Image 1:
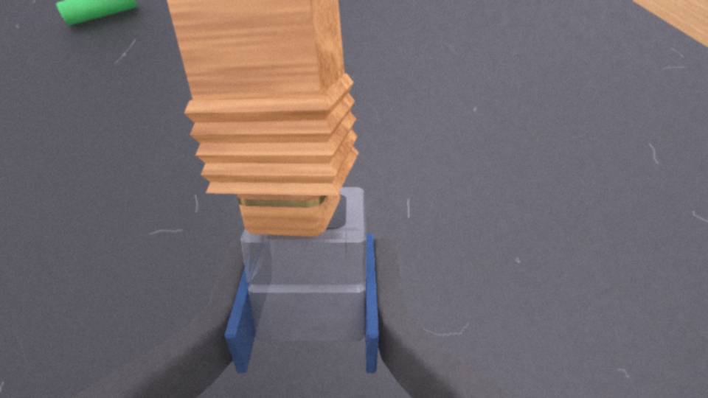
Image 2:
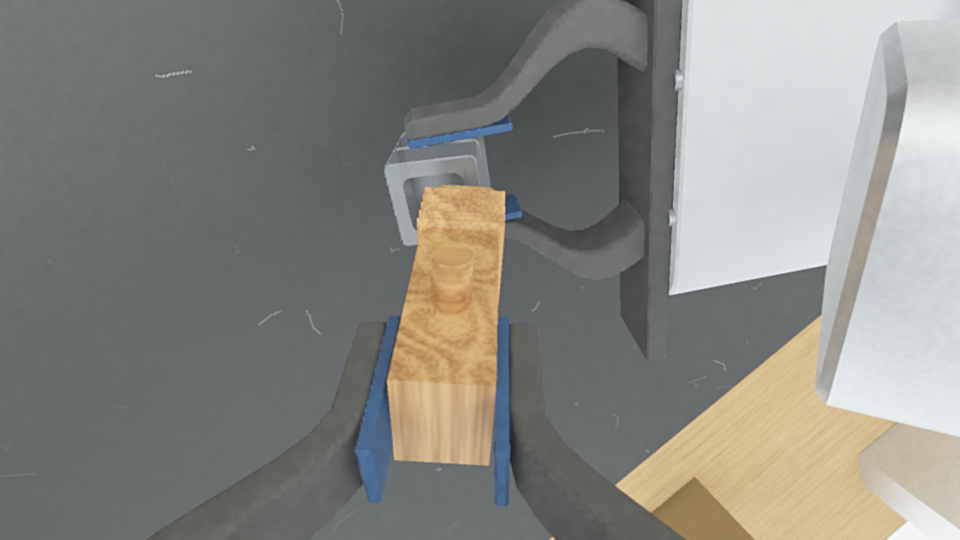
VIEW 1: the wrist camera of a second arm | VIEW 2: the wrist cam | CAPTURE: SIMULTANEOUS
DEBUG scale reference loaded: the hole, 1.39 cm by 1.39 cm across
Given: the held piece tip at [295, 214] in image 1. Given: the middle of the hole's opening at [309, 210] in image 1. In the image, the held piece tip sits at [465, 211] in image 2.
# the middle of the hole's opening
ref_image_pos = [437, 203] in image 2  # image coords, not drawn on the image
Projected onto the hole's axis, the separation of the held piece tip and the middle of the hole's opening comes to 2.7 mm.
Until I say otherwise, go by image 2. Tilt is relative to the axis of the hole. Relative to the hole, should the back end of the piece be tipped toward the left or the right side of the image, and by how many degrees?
Toward the left side, 2 degrees
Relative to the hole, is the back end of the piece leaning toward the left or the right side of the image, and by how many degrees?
Toward the right side, 2 degrees
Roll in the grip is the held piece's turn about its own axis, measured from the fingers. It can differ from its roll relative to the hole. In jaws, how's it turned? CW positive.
+4°
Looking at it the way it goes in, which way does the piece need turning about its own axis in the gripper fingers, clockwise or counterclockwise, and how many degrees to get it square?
4° counterclockwise
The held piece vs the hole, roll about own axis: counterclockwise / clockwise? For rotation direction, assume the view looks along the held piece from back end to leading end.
Clockwise
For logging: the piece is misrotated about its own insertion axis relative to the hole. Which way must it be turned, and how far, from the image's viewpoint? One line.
counterclockwise 11 degrees
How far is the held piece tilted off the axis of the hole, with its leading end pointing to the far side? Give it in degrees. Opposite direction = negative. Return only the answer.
-4
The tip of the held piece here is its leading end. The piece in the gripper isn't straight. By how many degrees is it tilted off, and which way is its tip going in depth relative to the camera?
4°, tip toward the camera
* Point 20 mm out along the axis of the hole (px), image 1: [302, 102]
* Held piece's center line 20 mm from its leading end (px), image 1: [275, 95]
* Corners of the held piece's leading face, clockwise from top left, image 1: [273, 196], [340, 198], [322, 236], [244, 233]
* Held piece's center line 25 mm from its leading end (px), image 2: [458, 280]
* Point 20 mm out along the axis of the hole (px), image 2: [424, 247]
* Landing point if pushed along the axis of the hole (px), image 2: [466, 206]
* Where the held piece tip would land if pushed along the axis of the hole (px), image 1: [296, 228]
